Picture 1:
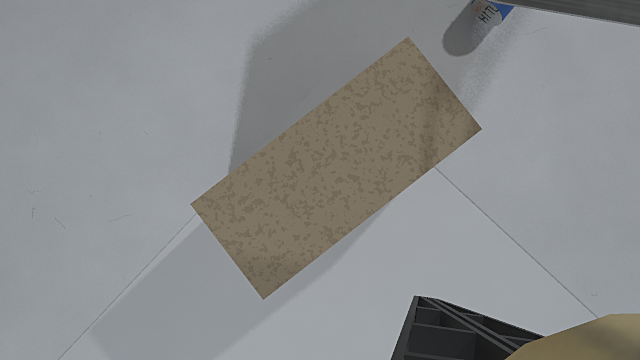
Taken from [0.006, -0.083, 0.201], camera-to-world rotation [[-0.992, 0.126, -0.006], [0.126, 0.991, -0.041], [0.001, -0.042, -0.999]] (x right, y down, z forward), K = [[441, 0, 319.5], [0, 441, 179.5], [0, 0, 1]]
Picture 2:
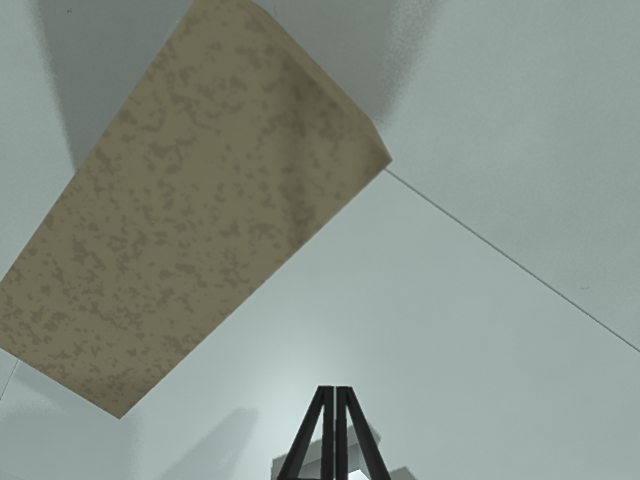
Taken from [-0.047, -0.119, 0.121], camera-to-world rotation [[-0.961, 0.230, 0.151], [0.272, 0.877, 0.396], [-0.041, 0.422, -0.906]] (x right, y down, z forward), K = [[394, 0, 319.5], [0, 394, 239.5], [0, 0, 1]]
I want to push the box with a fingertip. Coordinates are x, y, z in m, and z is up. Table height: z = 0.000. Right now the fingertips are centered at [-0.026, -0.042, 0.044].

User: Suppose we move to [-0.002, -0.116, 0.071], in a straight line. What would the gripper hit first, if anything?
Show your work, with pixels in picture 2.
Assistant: Path of the gripper's tip: [335, 392] to [25, 180]
Height above the table: 0.044 m to 0.071 m
Nothing is in the way.
Answer: Nothing
